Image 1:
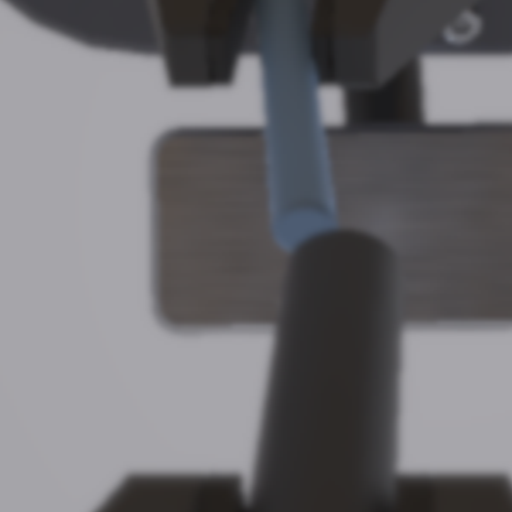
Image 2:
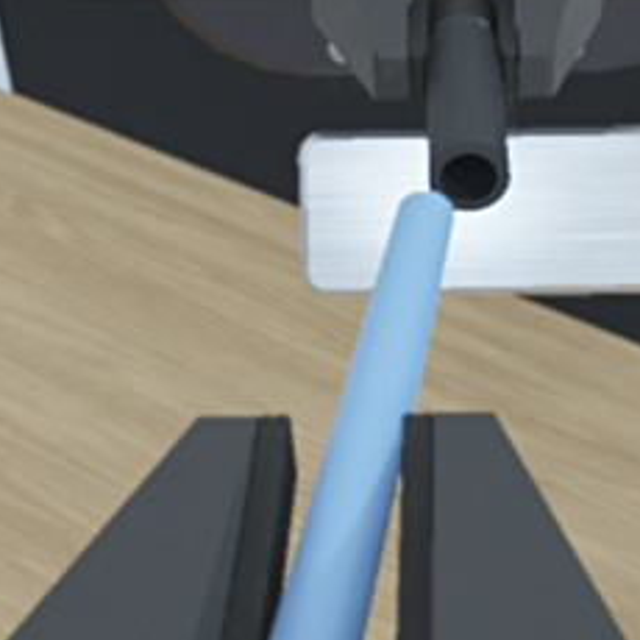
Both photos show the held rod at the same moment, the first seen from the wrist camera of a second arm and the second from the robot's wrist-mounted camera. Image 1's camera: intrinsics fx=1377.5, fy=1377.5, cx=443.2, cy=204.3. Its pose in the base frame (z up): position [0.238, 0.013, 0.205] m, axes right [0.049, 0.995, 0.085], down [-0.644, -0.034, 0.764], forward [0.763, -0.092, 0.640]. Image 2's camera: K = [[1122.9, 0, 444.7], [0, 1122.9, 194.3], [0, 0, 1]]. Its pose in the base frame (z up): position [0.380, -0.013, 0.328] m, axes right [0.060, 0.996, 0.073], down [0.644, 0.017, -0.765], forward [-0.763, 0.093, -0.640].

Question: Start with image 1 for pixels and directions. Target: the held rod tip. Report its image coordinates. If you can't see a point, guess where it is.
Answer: (305,230)
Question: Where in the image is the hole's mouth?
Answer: (344,277)
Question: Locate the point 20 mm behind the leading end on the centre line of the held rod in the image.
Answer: (290,94)
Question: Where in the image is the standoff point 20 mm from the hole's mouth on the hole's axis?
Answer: (360,117)
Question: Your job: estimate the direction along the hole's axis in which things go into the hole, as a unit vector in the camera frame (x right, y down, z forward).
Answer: [0.00, 0.56, -0.83]
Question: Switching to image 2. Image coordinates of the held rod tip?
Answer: (426,211)
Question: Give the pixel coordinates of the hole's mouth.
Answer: (469,178)
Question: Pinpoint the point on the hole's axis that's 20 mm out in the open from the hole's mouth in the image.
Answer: (476,322)
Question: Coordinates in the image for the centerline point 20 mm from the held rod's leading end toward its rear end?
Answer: (382,385)
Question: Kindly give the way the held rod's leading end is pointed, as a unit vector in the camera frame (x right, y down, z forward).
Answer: [0.13, -0.56, 0.82]
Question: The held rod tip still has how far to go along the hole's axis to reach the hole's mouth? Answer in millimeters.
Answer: 11.4 mm
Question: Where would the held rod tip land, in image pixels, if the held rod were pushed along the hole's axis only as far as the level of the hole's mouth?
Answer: (427,137)
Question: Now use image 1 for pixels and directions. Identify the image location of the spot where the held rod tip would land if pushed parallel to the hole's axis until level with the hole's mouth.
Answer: (290,331)
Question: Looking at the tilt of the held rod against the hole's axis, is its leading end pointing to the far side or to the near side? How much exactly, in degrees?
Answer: 1 degree to the near side
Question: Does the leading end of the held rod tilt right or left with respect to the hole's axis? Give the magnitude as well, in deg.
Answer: 8 degrees right
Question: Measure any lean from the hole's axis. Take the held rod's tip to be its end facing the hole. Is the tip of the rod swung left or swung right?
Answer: It's swung right.
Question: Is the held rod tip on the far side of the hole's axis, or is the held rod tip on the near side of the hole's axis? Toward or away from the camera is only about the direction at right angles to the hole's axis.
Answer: Far side
